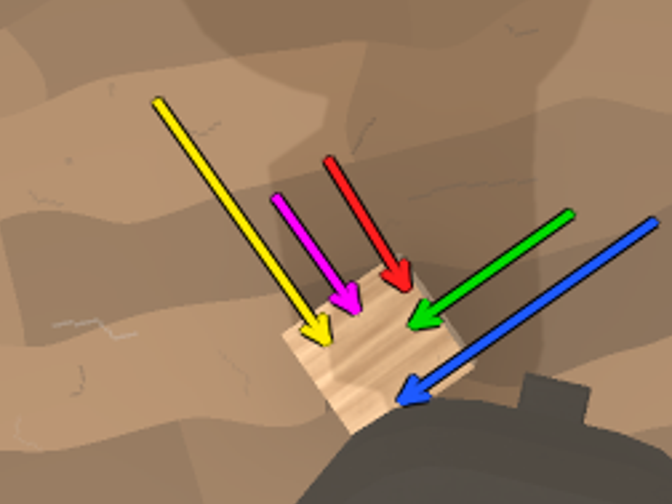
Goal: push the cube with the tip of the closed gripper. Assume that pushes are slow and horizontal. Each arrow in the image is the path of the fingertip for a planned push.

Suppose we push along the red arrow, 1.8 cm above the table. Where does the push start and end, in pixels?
From (328, 160) to (405, 286)

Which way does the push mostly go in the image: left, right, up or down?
down

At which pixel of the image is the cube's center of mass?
(381, 348)

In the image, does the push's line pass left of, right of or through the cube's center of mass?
Right of it

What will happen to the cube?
It slides, and turns clockwise by about 40° (seen from above).
